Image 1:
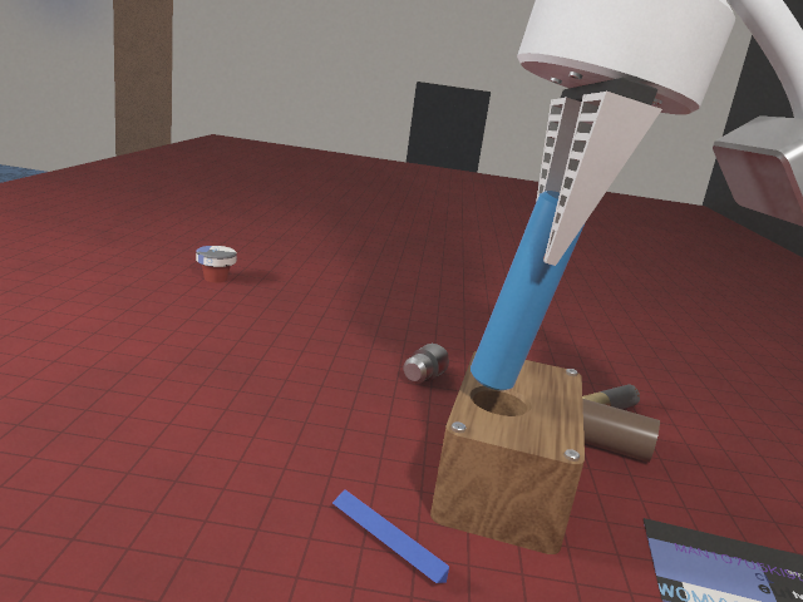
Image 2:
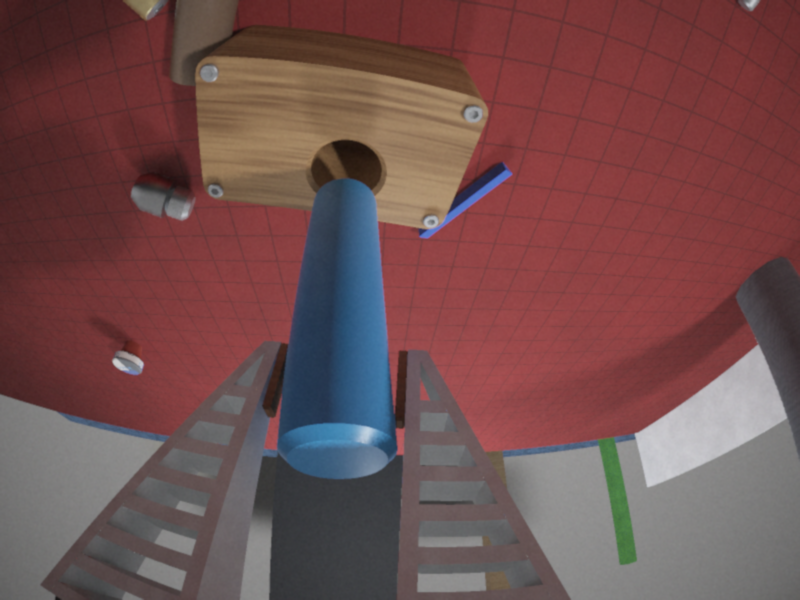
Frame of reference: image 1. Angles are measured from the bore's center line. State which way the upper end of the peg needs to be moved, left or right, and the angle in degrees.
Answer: Left, 10.1 degrees

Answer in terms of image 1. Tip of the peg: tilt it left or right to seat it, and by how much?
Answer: Right by 10.1°

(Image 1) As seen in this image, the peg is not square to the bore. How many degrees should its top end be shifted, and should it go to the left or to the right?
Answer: 10.1 degrees, to the left

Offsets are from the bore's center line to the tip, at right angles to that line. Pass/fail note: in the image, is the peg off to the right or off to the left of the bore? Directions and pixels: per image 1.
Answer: Off to the left

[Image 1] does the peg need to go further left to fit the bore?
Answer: no

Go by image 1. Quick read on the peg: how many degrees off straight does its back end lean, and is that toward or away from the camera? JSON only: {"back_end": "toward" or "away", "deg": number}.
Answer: {"back_end": "toward", "deg": 1.8}

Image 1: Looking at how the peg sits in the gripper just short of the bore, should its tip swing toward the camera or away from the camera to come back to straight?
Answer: Its tip should swing 1.8° toward the camera.

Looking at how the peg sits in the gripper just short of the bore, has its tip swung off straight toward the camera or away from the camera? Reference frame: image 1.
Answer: Its tip has swung 1.8° away from the camera.
